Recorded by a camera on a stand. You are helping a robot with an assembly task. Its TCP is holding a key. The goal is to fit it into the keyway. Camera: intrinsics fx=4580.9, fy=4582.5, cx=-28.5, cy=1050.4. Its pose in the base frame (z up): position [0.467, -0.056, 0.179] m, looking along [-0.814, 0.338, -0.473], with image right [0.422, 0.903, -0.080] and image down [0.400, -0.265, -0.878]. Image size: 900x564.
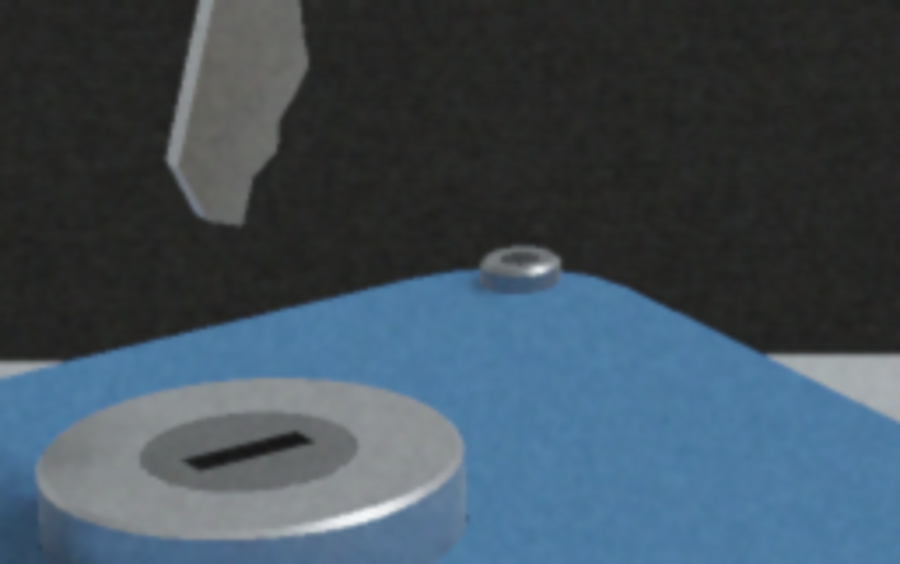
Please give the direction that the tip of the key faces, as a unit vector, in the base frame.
[0.02, -0.31, -0.95]
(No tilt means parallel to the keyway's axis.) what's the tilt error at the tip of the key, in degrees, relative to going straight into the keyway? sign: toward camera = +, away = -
+9°
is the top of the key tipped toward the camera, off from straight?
no
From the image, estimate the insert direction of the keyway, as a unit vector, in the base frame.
[0.00, 0.00, -1.00]
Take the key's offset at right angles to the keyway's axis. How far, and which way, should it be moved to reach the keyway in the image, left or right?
1.0 mm right
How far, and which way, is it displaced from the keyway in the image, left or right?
1.0 mm left
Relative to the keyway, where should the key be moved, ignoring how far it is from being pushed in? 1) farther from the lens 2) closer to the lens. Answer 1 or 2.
2
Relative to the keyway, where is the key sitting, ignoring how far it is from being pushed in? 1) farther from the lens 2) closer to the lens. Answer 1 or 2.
1
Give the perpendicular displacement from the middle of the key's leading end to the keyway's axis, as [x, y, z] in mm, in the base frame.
[1.7, 0.3, 0.0]
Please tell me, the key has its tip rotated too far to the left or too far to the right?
Too far to the left.
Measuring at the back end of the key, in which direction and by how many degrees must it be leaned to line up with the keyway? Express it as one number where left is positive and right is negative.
+15°
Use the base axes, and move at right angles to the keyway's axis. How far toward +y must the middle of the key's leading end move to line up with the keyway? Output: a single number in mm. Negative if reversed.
0.3
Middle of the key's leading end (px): (218, 219)
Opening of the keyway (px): (248, 451)
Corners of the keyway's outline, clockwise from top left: (180, 460), (296, 431), (315, 443), (199, 472)
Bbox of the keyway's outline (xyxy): [180, 431, 315, 472]
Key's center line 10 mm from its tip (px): (254, 56)
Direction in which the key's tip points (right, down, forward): [-0.19, 0.92, 0.33]
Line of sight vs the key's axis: 82°
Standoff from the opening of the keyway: 14.6 mm
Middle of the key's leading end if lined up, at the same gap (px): (236, 226)
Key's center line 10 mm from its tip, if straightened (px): (209, 59)
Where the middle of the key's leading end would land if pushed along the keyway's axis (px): (231, 444)
